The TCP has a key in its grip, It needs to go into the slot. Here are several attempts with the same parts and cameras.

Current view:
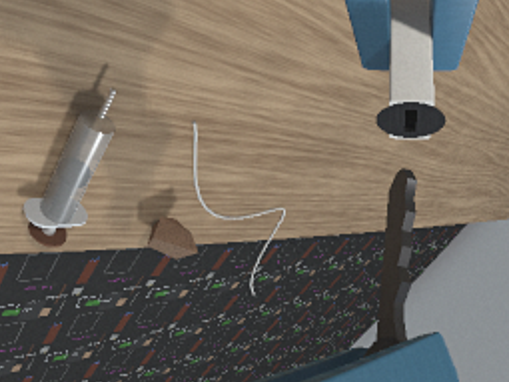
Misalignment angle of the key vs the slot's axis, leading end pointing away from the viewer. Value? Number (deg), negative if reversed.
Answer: -1

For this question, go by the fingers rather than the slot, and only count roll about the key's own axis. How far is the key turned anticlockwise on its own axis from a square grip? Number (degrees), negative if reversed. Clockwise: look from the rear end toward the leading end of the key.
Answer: 0

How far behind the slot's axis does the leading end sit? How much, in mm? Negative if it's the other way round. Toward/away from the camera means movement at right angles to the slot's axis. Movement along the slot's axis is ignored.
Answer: 0.0

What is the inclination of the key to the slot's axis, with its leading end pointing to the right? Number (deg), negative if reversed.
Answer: 3

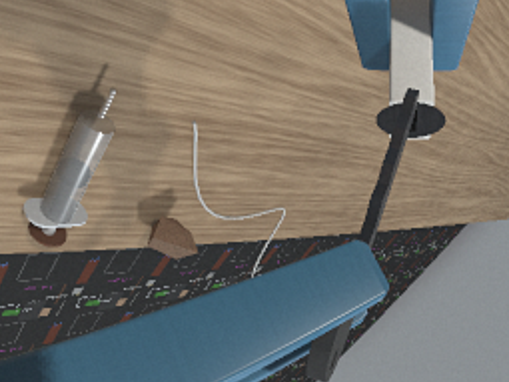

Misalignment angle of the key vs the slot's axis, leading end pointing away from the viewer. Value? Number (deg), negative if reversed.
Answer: -3

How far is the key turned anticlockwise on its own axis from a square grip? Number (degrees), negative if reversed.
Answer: 7

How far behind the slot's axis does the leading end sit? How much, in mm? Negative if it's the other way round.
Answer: -12.6

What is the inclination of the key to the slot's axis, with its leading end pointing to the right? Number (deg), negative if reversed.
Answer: 16

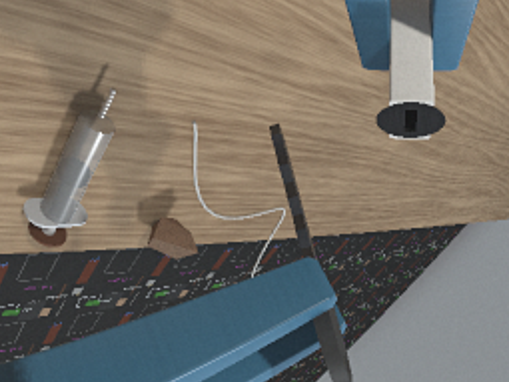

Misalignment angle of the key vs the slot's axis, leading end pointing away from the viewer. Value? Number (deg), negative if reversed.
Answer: -10

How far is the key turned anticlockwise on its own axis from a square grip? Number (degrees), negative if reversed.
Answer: 2

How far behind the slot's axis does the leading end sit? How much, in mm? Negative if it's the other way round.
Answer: 3.0

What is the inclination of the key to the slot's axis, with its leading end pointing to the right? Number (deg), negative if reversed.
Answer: -19

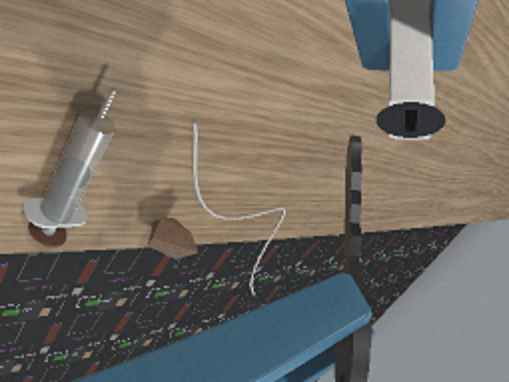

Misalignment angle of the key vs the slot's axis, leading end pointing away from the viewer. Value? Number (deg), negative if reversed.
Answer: -1

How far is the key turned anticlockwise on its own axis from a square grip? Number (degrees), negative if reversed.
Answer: -14

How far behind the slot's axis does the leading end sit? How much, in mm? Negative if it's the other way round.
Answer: 6.0

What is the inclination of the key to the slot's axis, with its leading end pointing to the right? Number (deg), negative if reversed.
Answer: -2

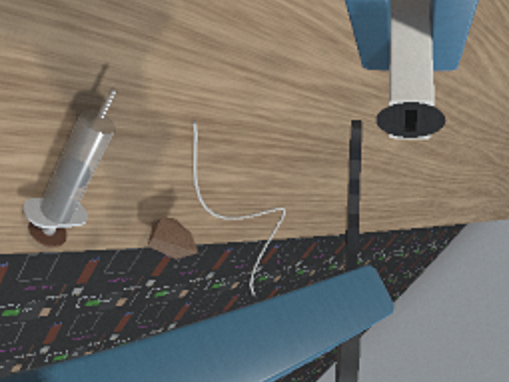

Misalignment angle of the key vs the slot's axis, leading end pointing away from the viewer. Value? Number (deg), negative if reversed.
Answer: -5

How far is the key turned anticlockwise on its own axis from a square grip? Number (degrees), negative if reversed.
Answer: 10

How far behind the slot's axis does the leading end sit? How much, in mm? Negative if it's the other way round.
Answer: -1.0

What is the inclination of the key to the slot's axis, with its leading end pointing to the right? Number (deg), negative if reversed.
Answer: 0

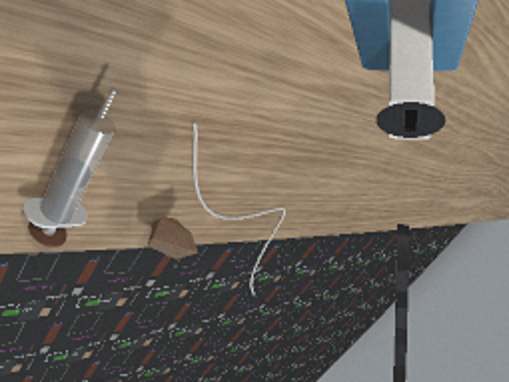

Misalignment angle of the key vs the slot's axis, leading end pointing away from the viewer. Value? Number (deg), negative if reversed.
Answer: 0

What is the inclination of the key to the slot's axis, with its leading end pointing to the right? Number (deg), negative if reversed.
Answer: 0

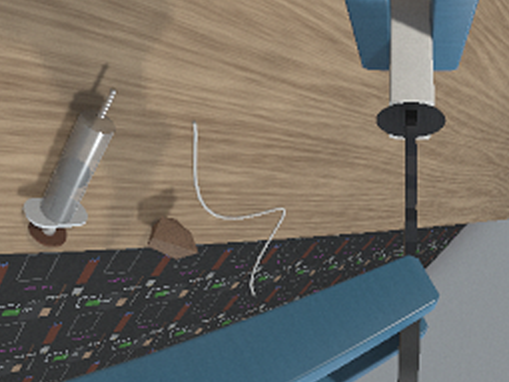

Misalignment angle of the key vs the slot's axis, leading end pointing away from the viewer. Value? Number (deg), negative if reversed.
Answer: 0

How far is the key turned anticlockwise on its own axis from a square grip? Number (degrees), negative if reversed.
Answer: 0

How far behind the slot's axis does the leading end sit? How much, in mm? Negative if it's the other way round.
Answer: 0.0

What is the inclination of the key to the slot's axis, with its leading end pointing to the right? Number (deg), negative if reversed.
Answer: 0
